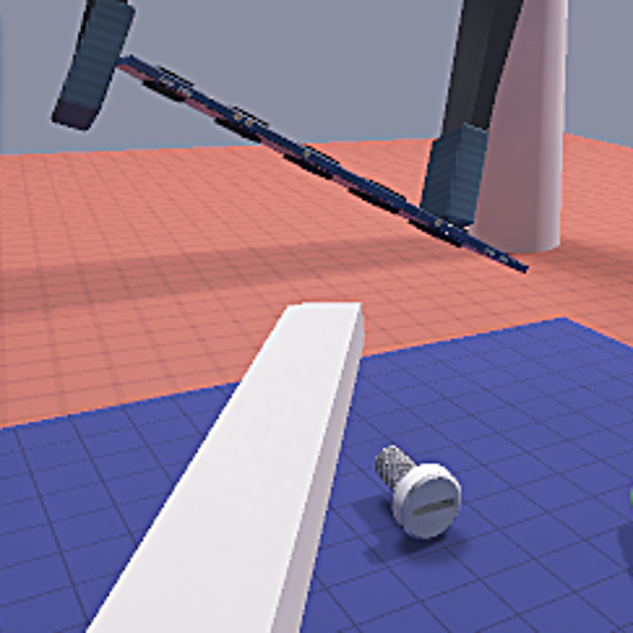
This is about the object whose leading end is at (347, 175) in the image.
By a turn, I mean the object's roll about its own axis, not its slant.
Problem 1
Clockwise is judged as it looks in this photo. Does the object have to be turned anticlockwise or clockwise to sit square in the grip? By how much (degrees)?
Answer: 10° anticlockwise

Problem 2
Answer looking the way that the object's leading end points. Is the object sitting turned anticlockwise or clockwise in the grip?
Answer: anticlockwise
